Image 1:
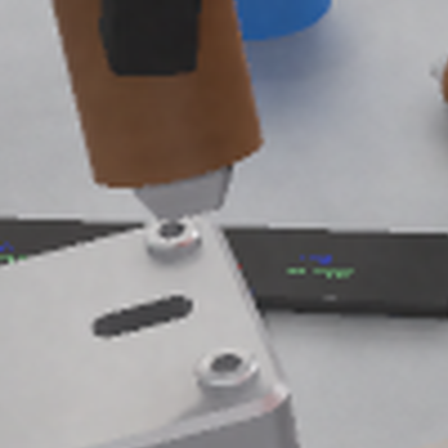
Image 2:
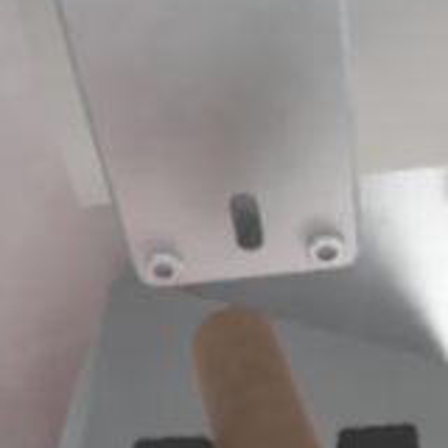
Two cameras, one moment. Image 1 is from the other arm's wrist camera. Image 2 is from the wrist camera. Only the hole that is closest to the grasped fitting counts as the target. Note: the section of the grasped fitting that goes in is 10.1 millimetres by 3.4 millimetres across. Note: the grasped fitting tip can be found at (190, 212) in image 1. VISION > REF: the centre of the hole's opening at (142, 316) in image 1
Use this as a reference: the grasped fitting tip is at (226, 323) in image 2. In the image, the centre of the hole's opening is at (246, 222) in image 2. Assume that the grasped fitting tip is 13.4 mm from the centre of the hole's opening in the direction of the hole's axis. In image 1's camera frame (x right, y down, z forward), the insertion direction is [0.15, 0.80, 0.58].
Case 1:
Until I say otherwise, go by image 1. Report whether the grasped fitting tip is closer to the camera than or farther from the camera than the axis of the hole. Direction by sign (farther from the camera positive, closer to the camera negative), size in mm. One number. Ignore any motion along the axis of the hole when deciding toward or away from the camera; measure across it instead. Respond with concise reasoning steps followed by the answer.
Image 1: leading end at (190, 212), hole at (142, 316)
Image 2: leading end at (226, 323), hole at (246, 222)
Let g be the gap along the axis, d the offset away from image 1's camera, and s the offset to the right in image 1
s ≈ 6.8 mm
In image 1 it looks 8.9 mm out along the axis: 0.8 g + 0.59 d - 0.01 s = 8.9
In image 2 it looks -2.7 mm across the axis (right is positive): 1.0 d + 0.05 s = -2.7
Solving: g = 13.5 mm, d = -3.0 mm
=> -3.0
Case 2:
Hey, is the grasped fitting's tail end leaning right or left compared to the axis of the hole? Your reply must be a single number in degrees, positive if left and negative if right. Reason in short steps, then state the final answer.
Leading end at (190, 212)
10 mm back along its center line: (169, 117)
If it were straight, that would be at (173, 126)
The difference has a component of 2.2 px left
At about 10.5 px/mm, that's 2.2 / 10.5 = 0.2 mm
Its tail end leans asin(0.2 / 10) = 1° that way, so its leading end points right
=> +1
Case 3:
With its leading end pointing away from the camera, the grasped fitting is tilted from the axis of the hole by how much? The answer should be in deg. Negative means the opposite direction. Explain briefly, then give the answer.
Leading end at (190, 212)
10 mm back along its center line: (169, 117)
If it were straight, that would be at (173, 126)
The difference has a component of 13.0 px farther from the camera
At about 5.53 px/mm, that's 13.0 / 5.53 = 2.4 mm
Its tail end leans asin(2.4 / 10) = 14° that way, so its leading end points closer to the camera
=> -14
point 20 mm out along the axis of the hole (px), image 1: (107, 153)
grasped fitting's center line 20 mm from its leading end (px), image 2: (262, 435)
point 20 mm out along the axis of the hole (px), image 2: (245, 322)
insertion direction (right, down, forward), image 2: [-0.07, -0.67, 0.74]
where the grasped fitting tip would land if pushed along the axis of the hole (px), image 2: (228, 259)
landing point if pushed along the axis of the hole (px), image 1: (211, 320)
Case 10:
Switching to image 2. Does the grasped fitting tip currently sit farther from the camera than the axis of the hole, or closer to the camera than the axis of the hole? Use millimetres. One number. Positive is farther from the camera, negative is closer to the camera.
+7.0
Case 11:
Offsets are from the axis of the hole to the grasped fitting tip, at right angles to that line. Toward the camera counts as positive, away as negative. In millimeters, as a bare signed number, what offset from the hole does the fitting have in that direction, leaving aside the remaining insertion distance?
-7.0
